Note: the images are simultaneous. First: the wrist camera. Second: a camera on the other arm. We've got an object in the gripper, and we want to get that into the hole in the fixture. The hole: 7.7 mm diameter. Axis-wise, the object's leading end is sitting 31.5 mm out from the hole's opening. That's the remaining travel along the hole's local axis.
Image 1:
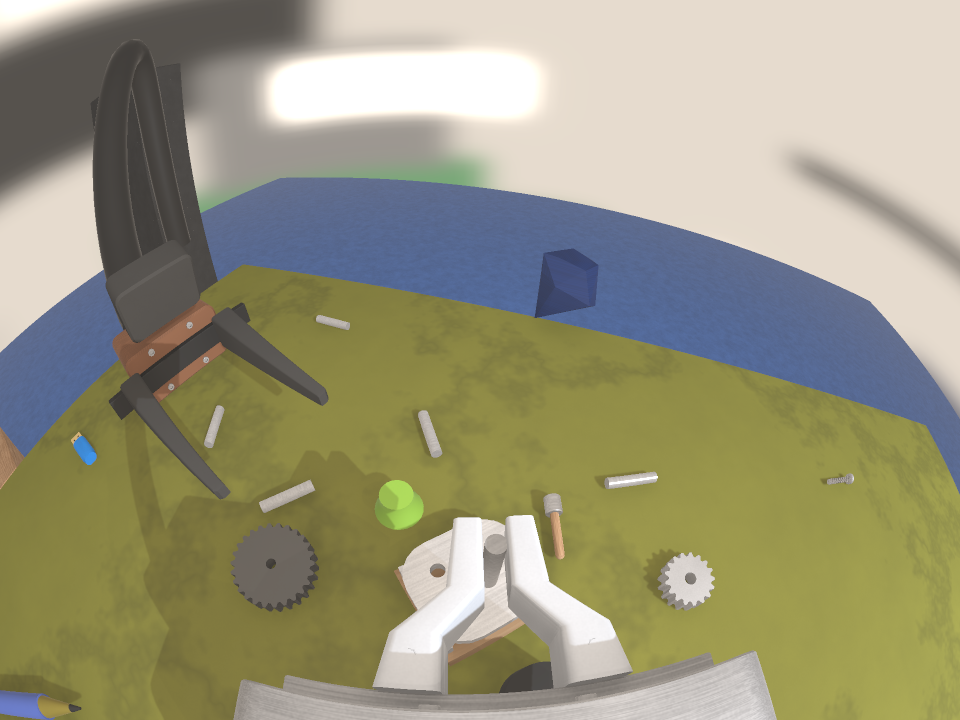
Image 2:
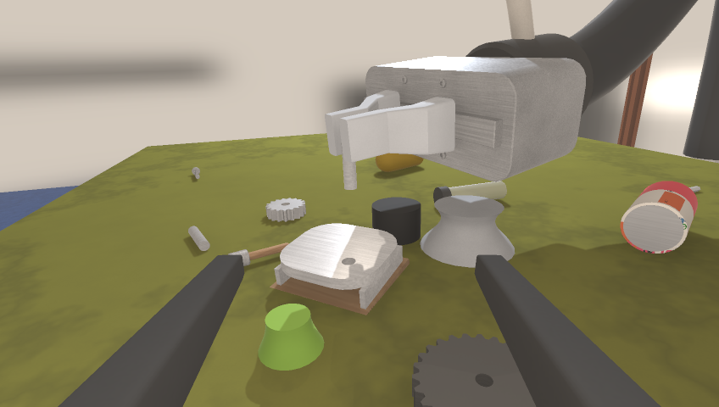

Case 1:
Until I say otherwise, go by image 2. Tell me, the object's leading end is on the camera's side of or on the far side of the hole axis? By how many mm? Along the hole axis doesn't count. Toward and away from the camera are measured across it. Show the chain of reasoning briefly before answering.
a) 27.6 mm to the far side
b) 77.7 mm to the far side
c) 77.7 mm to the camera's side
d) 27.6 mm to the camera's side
Image 2: tip at [350, 188], hole at [348, 261]
Image 1: tip at [488, 579], hole at [437, 570]
Let g be the gap along the axis, d the offset away from image 2's camera, and s the offset to the right in image 2
s ≈ 4.9 mm
In image 2 it looks 41.2 mm out along the axis: 0.86 g + 0.52 d - 0.01 s = 41.2
In image 1 it looks -7.1 mm out along the axis: 0.39 g - 0.57 d - 0.72 s = -7.1
Solving: g = 31.2 mm, d = 27.6 mm
Answer: a

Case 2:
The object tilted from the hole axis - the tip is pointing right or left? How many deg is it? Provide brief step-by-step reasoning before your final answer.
Tip at [350, 188]
10 mm back along its center line: [349, 171]
If it were straight, that would be at [349, 171]
The difference has a component of 0.5 px right
At about 1.77 px/mm, that's 0.5 / 1.77 = 0.3 mm
Its back end leans asin(0.3 / 10) = 2° that way, so its tip points left
Answer: Left, 2 degrees

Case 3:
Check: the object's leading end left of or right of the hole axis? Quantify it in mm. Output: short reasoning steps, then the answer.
Tip at [350, 188], hole at [348, 261]
Gap along the axis ≈ 31.5 mm
Pushed straight in, it lands at [355, 236]
Its miss has a component of 8.5 px right
Scale that way ≈ 1.75 px/mm
Offset = 8.5 / 1.75 = 4.9 mm
Answer: Right, 4.9 mm

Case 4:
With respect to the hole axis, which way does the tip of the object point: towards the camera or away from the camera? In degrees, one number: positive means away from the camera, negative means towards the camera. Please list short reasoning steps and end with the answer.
If it were straight, the object would be seen about 70° from end-on
It's seen about 73° from end-on
Its back end leans 73 - 70 = 3° away from the camera, so its tip points towards the camera
Answer: -3
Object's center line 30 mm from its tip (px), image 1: [494, 551]
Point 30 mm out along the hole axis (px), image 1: [432, 543]
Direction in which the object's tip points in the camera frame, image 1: [-0.06, 0.78, 0.62]
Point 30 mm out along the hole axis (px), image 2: [343, 210]
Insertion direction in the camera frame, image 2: [0.07, 0.92, 0.38]
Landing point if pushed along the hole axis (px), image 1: [485, 602]

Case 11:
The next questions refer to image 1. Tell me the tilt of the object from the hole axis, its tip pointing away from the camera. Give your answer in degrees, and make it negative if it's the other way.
+3

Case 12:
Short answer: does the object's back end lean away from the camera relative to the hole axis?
No

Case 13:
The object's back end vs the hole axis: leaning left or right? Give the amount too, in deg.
Right, 2 degrees
